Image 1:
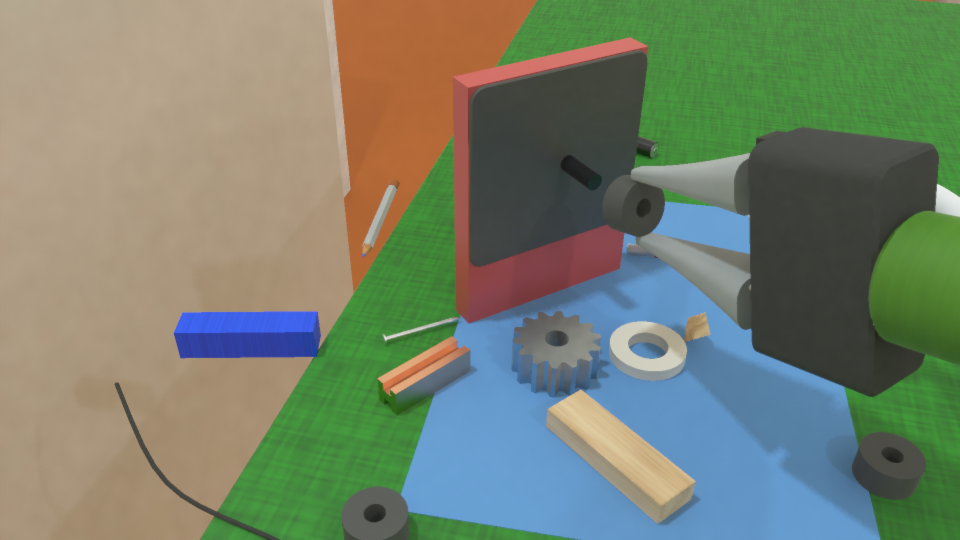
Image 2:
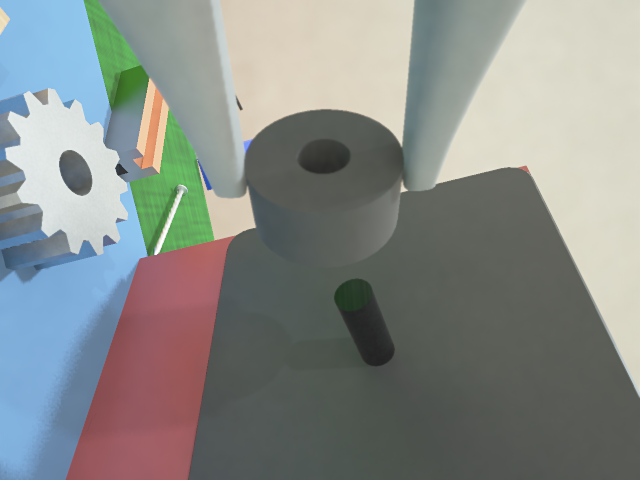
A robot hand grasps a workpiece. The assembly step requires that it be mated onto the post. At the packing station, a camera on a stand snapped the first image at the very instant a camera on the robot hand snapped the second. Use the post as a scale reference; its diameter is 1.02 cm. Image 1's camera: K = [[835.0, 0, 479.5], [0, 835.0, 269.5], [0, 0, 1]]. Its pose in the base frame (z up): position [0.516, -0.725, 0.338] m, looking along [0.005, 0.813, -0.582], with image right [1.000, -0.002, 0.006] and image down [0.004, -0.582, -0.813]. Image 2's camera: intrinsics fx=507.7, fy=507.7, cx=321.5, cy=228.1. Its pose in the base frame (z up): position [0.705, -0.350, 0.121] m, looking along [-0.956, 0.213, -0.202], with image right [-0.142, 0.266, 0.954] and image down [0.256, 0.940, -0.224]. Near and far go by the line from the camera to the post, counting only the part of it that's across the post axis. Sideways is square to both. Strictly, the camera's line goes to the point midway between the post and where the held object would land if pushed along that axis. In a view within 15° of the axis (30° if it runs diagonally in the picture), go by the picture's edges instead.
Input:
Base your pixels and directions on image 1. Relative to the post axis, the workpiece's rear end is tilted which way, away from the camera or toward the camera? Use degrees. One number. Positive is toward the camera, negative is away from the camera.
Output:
7
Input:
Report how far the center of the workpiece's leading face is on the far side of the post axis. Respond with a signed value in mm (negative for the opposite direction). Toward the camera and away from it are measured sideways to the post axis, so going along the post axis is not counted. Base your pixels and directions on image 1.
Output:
-2.0
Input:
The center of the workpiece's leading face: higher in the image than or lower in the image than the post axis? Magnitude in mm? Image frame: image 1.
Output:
higher, 0.1 mm
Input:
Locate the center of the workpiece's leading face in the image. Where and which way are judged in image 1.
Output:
(623, 202)
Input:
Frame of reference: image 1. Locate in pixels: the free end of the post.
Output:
(594, 182)
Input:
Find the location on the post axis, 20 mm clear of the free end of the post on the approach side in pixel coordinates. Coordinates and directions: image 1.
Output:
(616, 198)
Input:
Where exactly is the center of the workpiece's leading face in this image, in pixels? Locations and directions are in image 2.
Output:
(325, 211)
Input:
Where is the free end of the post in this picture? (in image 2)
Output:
(353, 294)
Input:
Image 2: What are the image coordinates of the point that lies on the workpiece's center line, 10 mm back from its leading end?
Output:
(324, 178)
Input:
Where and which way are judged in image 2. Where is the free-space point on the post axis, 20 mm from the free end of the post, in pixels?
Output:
(330, 242)
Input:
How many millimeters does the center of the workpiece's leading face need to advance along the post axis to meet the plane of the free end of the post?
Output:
28.0 mm
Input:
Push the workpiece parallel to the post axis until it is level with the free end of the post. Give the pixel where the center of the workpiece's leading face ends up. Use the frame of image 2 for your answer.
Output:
(358, 288)
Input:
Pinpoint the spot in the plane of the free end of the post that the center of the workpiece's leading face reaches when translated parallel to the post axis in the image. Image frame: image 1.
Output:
(593, 181)
